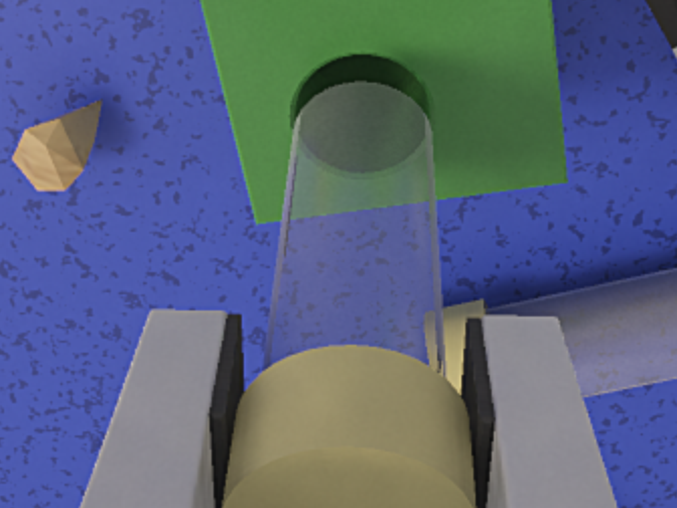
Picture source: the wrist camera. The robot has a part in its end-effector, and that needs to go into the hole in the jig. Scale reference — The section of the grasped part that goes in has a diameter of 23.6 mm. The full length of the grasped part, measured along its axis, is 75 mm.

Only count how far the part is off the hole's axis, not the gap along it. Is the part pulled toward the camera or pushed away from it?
pulled

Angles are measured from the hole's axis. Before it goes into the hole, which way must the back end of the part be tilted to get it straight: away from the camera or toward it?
The back end must be tilted 5° toward the camera.
